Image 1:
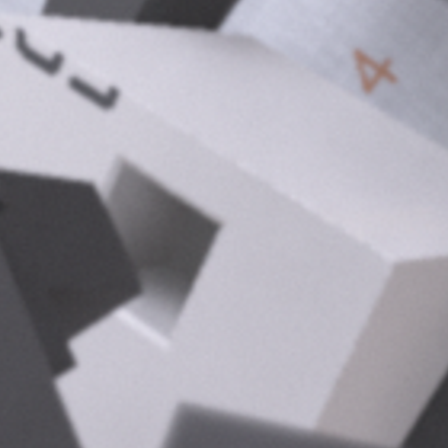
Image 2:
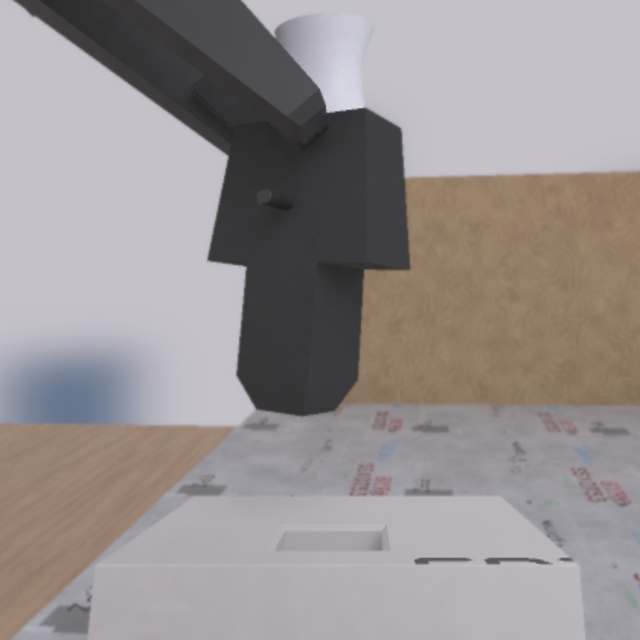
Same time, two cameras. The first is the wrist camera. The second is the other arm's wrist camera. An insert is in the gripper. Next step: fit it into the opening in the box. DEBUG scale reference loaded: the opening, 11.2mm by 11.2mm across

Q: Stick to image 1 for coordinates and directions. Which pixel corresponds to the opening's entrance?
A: x=142, y=250
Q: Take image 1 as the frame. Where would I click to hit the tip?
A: x=97, y=270
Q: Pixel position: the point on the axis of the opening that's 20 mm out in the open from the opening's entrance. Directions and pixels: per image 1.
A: x=0, y=263
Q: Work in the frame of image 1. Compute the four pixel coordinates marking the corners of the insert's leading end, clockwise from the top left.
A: x=53, y=255, x=111, y=216, x=142, y=286, x=83, y=325
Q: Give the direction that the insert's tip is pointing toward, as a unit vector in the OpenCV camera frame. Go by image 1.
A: [0.54, 0.12, 0.83]
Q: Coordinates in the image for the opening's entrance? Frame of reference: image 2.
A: x=330, y=536
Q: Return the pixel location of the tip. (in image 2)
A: x=296, y=410
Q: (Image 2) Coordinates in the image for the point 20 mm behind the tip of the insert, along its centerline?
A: x=309, y=232
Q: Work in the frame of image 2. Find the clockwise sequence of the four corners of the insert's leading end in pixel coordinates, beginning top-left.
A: x=256, y=409, x=290, y=404, x=335, y=411, x=302, y=416
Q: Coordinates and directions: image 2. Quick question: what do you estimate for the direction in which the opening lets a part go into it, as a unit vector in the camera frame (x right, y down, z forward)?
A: [0.00, 0.96, -0.28]
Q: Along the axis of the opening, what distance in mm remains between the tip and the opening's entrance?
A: 12.9 mm
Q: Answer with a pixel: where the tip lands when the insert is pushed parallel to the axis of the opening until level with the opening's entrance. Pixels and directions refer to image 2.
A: x=292, y=539
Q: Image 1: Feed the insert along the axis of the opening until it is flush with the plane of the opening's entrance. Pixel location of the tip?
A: x=183, y=262
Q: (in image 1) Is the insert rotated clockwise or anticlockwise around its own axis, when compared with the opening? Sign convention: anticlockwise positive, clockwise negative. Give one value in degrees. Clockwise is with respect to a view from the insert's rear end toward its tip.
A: -31
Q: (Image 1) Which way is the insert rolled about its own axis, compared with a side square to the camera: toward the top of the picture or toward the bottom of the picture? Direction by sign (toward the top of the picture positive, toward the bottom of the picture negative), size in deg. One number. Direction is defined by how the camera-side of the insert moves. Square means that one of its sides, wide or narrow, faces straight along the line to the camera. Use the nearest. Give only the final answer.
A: 33
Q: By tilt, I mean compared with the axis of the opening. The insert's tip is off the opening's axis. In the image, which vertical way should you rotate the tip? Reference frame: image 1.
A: Up
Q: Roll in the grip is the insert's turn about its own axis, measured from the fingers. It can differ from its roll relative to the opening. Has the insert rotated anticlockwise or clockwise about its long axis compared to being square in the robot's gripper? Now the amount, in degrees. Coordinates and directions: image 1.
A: 30 deg clockwise
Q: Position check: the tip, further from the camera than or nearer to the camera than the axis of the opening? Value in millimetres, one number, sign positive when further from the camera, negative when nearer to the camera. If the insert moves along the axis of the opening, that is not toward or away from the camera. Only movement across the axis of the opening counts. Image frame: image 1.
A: -4.0
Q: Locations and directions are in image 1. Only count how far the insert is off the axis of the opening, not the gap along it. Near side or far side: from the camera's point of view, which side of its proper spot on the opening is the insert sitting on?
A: Near side
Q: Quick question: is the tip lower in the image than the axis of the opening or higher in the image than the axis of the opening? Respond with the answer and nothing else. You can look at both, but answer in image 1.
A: lower
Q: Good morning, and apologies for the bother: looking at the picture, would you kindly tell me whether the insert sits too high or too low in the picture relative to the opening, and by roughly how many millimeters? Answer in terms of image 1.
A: Too low, by 1.3 mm
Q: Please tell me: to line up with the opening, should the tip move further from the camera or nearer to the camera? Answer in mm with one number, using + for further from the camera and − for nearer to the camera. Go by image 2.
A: 0.9
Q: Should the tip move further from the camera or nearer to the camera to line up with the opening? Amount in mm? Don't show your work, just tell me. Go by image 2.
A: 0.9 mm further
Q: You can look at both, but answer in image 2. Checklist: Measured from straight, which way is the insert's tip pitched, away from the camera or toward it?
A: The tip is pitched 5° away from the camera.
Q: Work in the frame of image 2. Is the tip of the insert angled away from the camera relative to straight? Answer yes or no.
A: yes
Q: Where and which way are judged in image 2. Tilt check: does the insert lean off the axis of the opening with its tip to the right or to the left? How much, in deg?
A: 3 deg left
